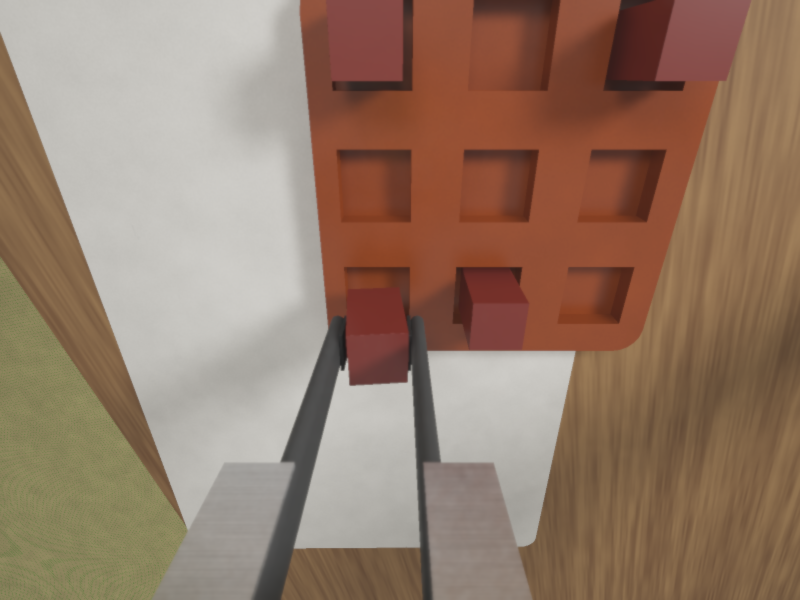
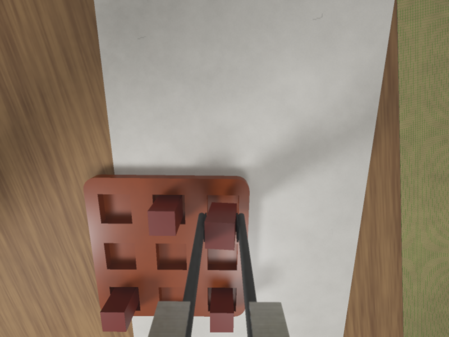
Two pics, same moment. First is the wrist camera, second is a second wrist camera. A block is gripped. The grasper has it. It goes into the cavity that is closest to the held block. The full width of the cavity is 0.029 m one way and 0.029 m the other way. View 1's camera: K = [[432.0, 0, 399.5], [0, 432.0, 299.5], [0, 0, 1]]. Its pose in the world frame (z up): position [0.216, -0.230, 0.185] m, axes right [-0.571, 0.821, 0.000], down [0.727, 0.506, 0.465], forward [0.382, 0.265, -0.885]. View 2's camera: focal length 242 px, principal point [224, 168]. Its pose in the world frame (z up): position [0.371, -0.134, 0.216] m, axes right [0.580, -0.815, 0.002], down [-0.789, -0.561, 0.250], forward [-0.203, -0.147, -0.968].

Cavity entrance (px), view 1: [377, 296]
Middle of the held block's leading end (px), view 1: [374, 310]
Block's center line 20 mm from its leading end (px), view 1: [376, 335]
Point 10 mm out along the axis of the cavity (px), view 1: [376, 306]
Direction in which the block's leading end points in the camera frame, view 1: [-0.09, -0.46, 0.88]
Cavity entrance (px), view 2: [222, 210]
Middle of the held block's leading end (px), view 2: [224, 214]
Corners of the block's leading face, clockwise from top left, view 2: [211, 202], [236, 203], [236, 226], [211, 225]
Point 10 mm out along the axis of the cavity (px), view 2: [222, 214]
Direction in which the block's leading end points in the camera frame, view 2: [0.09, -0.25, 0.96]
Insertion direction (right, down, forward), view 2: [0.00, -0.25, 0.97]
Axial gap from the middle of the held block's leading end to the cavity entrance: 11.3 mm
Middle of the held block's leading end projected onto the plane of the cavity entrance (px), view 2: [224, 209]
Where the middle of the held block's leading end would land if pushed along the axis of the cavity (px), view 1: [375, 298]

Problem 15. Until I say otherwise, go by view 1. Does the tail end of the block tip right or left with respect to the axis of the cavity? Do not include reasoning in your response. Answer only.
Right

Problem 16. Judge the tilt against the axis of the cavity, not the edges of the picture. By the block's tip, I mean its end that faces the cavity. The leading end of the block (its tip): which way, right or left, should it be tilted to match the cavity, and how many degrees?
Right, 5°

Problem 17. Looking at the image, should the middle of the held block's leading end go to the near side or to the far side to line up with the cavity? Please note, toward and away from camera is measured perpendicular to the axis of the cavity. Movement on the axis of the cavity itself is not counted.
Near side

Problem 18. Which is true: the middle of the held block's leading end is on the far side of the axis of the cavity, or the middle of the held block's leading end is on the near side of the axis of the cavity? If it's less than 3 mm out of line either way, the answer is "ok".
ok
